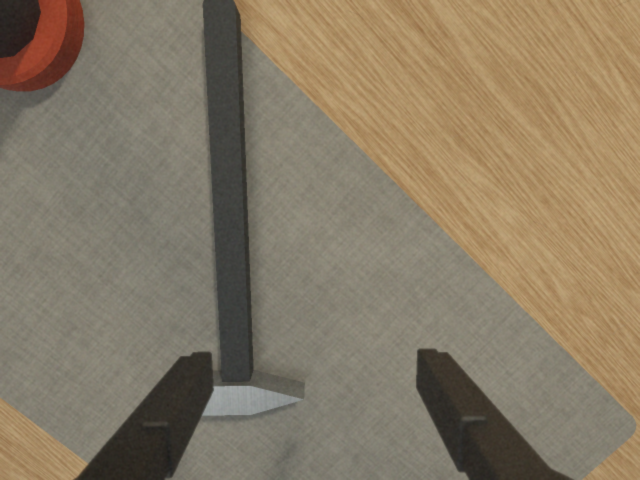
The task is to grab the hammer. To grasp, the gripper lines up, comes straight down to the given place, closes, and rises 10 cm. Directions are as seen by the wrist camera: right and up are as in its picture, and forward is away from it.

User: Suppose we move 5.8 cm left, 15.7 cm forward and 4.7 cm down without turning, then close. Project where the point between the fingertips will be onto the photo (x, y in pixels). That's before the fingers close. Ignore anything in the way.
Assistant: [239, 358]

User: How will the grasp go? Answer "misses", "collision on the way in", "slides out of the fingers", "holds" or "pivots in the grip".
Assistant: holds
